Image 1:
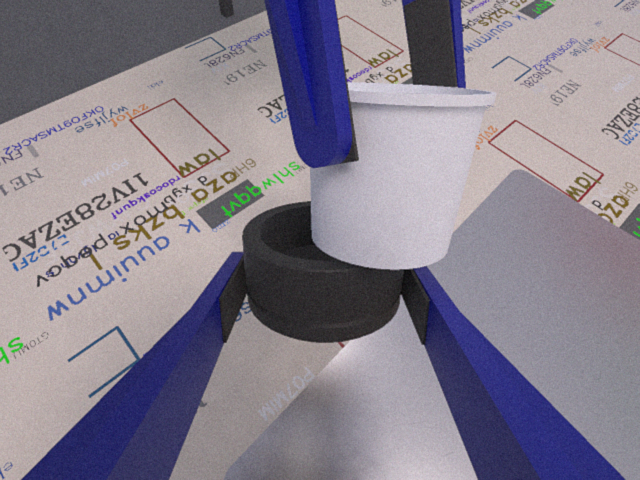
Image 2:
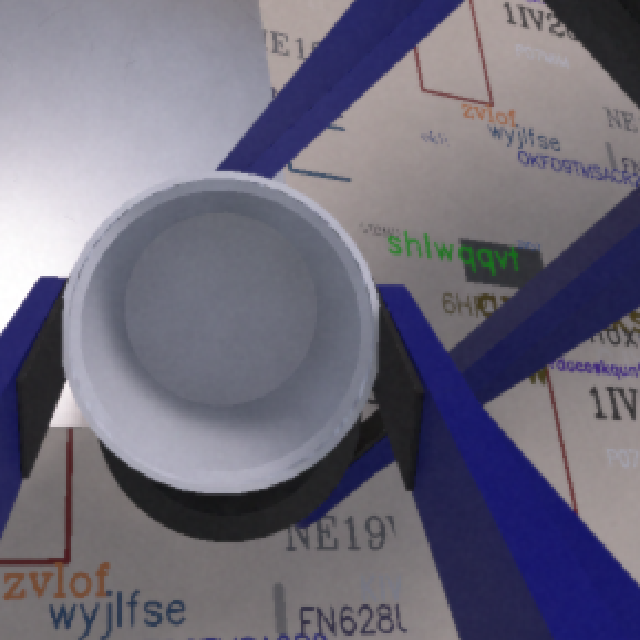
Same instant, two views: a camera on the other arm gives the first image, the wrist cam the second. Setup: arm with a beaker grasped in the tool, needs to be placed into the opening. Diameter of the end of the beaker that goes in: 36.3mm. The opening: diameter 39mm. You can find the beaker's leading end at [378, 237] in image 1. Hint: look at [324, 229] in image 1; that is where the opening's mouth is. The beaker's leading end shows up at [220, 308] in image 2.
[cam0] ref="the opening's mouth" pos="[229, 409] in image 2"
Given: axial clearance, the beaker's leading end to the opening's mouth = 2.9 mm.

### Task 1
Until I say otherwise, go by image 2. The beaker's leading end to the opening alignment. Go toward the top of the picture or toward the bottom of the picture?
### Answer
Down
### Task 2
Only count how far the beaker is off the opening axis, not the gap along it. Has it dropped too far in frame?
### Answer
No
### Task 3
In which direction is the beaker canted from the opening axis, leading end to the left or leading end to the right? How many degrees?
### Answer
Right, 3°
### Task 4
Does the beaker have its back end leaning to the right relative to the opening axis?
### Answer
No
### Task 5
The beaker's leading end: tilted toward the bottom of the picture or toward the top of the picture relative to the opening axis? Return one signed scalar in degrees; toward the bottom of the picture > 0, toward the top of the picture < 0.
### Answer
0
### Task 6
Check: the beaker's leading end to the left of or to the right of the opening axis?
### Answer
Left
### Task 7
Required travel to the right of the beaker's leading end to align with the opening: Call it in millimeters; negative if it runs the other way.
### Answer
+1.7
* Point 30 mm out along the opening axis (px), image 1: [325, 127]
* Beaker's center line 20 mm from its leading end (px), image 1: [386, 164]
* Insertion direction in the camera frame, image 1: [0.00, 0.90, 0.44]
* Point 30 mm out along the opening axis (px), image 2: [241, 449]
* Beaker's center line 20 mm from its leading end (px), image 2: [220, 319]
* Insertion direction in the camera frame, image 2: [-0.03, -0.01, 1.00]
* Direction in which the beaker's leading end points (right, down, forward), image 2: [0.03, -0.01, 1.00]
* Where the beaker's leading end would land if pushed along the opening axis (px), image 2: [219, 307]
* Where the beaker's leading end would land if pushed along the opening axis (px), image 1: [377, 246]
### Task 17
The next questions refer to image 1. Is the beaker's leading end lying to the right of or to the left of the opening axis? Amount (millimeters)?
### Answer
Right, 15.5 mm
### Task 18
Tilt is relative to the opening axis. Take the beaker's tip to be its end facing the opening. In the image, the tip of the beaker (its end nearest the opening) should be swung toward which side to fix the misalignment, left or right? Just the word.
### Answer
right
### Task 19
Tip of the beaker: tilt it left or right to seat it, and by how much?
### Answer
Right by 2°
